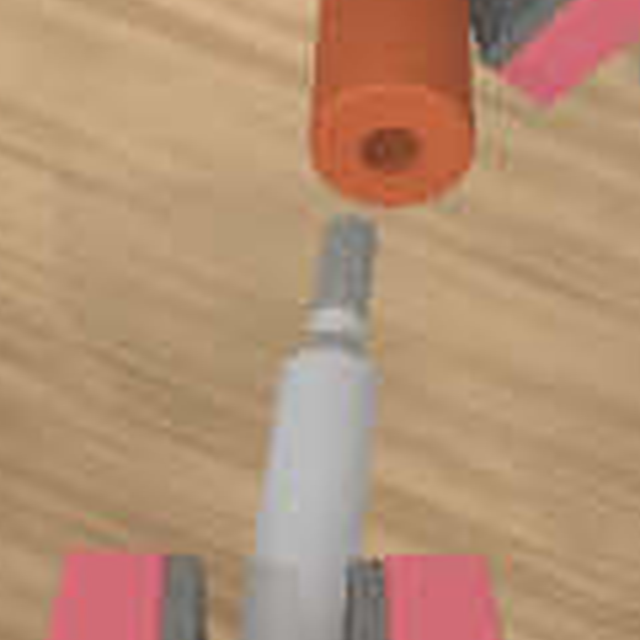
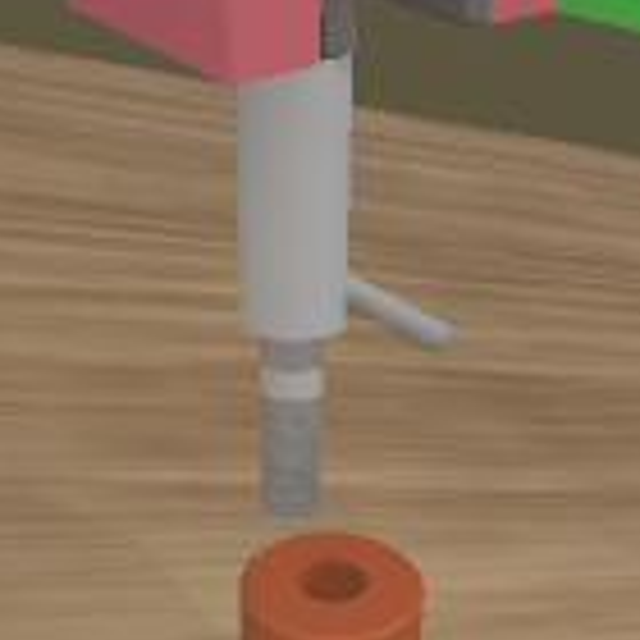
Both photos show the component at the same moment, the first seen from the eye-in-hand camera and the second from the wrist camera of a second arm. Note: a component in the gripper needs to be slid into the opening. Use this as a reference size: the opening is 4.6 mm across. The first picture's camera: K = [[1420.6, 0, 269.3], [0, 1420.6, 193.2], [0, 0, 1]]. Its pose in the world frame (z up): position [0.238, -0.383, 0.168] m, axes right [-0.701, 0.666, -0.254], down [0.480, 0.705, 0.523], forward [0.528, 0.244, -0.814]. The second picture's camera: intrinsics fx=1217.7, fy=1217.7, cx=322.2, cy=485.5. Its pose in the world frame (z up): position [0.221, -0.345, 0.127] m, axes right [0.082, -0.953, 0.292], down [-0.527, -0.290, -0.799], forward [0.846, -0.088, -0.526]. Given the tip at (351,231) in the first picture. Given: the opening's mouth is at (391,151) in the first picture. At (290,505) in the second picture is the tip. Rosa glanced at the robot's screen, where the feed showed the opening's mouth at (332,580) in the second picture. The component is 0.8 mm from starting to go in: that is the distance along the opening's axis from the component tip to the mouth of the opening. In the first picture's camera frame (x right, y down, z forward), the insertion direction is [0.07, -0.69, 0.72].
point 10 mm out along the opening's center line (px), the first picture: (390,251)
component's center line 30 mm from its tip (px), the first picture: (298,606)
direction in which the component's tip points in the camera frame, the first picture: [0.15, -0.76, 0.64]
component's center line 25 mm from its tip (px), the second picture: (294,133)
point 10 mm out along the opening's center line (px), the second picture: (337,446)
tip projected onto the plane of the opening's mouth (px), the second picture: (290,516)
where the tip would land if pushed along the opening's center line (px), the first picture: (351,223)

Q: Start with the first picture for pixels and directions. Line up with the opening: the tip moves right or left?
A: right

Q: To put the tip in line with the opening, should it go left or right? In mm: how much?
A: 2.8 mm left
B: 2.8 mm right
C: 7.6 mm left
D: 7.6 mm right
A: B

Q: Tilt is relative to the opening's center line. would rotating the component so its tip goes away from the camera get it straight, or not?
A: yes

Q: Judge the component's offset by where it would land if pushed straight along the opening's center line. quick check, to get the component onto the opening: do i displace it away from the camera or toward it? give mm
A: toward the camera, 7.4 mm

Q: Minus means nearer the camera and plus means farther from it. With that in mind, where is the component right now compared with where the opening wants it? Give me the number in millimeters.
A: +7.4 mm

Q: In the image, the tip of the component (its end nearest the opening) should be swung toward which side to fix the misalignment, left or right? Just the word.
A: left

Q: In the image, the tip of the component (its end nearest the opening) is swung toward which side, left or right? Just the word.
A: right

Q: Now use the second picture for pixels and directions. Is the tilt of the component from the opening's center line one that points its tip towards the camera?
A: yes

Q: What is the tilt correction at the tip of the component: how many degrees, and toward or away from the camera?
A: 7° away from the camera
